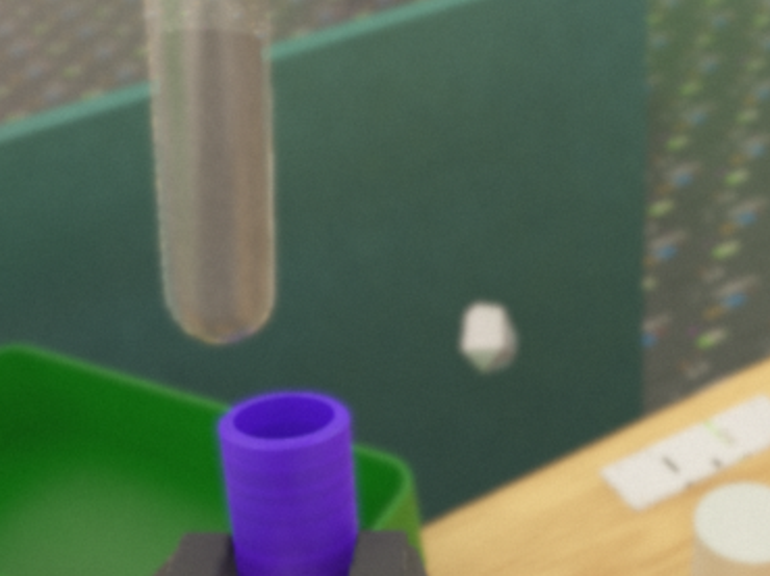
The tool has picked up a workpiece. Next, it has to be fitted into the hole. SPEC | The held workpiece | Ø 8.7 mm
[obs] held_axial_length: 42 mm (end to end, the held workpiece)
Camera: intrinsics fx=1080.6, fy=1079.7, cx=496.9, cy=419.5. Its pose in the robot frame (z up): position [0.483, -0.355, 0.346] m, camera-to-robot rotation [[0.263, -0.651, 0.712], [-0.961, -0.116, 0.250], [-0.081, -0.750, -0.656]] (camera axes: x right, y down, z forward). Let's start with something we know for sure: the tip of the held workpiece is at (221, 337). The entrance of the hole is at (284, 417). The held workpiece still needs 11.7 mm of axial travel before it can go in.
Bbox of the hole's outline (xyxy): [232, 396, 335, 439]
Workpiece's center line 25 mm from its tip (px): (209, 24)
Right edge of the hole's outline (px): (335, 411)
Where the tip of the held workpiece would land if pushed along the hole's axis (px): (237, 460)
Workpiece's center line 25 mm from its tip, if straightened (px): (182, 21)

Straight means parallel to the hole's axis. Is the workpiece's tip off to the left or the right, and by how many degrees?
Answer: The left, 4°

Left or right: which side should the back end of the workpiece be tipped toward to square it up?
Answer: Left

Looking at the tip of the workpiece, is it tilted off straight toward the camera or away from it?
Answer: Away

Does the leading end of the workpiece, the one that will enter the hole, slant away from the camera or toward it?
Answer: away

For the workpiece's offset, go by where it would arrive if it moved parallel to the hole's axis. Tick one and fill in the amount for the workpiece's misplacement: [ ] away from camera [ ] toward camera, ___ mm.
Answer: Toward camera, 8.1 mm

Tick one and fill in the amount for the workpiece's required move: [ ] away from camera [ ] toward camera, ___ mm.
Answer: Away from camera, 8.1 mm

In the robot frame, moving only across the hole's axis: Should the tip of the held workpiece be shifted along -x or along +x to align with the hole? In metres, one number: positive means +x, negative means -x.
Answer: 0.0090

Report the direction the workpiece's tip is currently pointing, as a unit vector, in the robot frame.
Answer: [-0.25, 0.10, -0.96]

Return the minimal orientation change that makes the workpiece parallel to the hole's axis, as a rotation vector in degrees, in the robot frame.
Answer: [-6, 1, 2]

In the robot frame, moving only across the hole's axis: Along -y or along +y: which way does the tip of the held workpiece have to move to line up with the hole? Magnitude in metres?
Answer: 0.0000 m

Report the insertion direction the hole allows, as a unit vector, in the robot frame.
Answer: [-0.28, 0.00, -0.96]

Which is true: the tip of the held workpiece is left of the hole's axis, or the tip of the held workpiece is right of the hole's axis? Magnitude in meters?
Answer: Left, 0.0047 m

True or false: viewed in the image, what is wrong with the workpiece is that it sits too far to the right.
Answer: False
